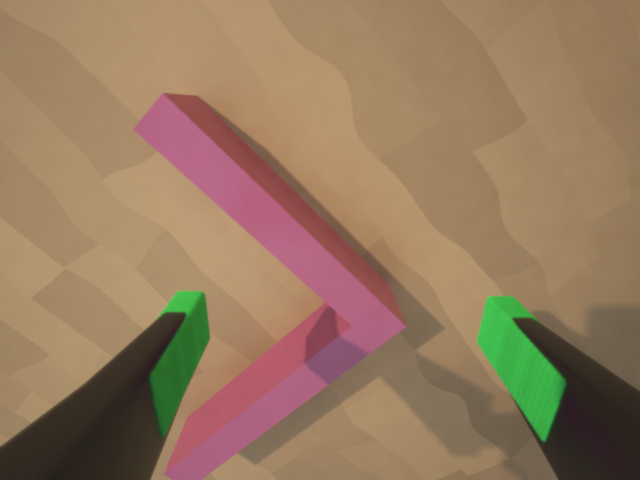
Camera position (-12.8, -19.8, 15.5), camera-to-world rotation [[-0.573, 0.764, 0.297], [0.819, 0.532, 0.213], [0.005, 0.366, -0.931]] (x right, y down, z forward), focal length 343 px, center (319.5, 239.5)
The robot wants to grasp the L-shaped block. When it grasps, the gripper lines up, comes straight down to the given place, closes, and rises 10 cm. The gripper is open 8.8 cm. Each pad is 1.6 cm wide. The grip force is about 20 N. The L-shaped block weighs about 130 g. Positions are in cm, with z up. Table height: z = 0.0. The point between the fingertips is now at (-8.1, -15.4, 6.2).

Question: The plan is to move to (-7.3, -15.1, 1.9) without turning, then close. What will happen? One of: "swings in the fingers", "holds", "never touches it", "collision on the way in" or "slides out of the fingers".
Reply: holds
